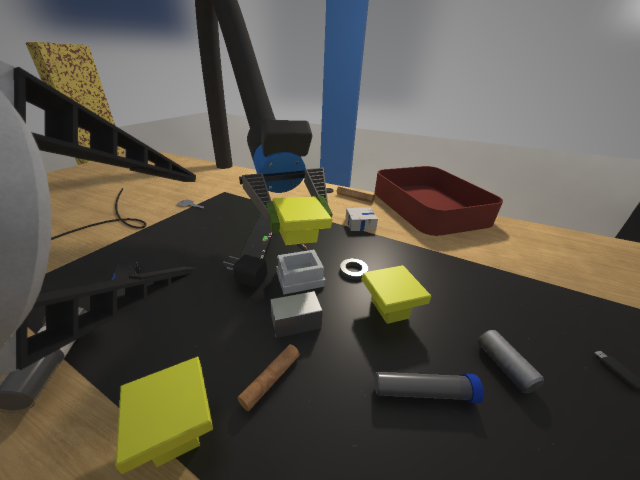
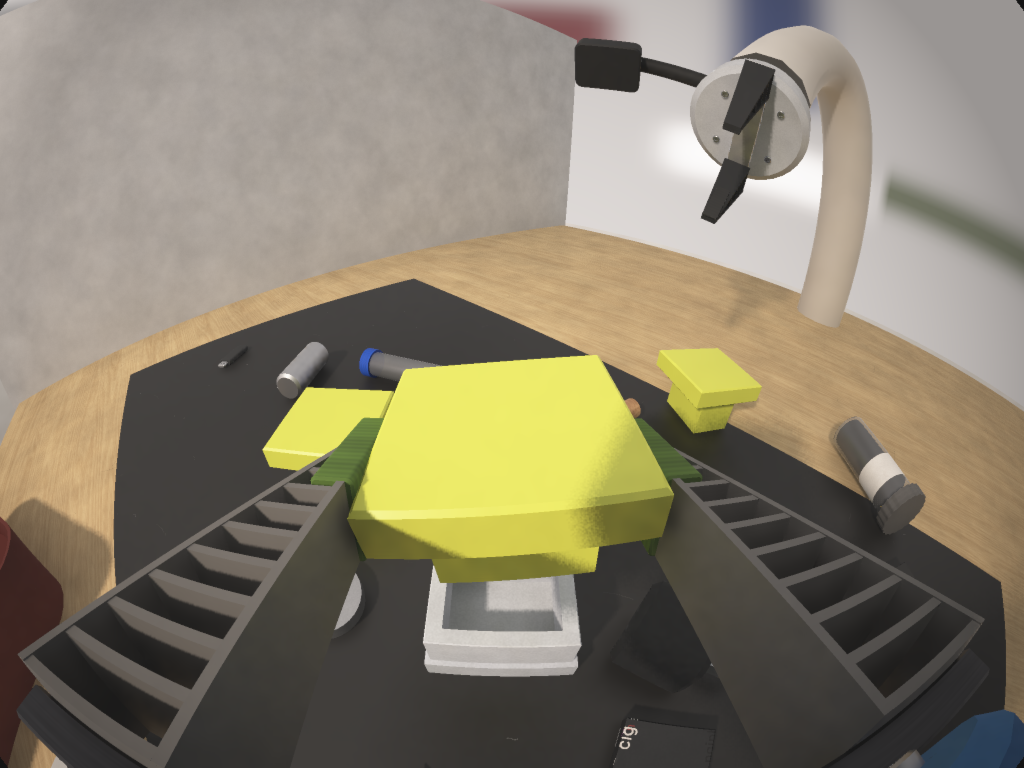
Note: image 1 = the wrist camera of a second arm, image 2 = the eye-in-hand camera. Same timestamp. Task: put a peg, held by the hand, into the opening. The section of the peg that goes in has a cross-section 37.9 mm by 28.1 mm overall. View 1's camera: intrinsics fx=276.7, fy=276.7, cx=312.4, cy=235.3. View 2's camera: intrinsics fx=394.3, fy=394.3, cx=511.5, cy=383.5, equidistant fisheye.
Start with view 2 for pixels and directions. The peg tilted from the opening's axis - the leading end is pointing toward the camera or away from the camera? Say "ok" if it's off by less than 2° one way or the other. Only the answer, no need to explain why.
toward
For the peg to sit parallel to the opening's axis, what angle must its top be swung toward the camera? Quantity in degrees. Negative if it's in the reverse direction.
+3
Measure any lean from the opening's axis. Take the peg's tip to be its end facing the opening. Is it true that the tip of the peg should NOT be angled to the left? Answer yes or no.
no
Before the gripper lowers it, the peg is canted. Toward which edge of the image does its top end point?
Left
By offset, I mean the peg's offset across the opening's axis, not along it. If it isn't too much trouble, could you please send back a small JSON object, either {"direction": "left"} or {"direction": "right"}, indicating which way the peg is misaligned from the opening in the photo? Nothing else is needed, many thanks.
{"direction": "right"}
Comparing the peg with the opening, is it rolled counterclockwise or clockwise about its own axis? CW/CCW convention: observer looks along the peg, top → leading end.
counterclockwise
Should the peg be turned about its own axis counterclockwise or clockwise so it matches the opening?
clockwise
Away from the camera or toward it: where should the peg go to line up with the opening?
Away from it
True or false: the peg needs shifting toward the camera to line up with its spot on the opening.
False
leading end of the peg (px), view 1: x=297, y=237
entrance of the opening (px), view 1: x=300, y=261
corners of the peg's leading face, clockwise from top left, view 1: x=280, y=232, x=308, y=230, x=315, y=242, x=286, y=245
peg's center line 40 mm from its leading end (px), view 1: x=301, y=207
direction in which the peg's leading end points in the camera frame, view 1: [-0.13, 0.82, 0.55]
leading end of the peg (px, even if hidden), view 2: x=514, y=539
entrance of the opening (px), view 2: x=502, y=593
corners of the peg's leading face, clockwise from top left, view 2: x=452, y=508, x=572, y=499, x=588, y=570, x=446, y=581
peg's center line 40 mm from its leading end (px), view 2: x=504, y=415
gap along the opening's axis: 34.6 mm
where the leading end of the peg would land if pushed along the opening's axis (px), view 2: x=510, y=596
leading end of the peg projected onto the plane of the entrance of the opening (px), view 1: x=298, y=260
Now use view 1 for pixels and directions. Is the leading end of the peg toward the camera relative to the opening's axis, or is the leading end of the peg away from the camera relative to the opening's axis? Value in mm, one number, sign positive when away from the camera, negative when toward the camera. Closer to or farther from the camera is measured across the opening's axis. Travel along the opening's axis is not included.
+0.3
